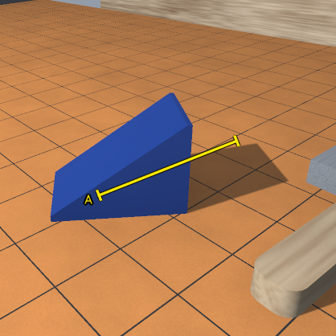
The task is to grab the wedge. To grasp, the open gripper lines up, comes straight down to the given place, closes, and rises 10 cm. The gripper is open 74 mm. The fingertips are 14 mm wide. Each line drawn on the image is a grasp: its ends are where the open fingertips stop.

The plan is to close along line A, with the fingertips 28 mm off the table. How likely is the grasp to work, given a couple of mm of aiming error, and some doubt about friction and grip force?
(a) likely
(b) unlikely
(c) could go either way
b
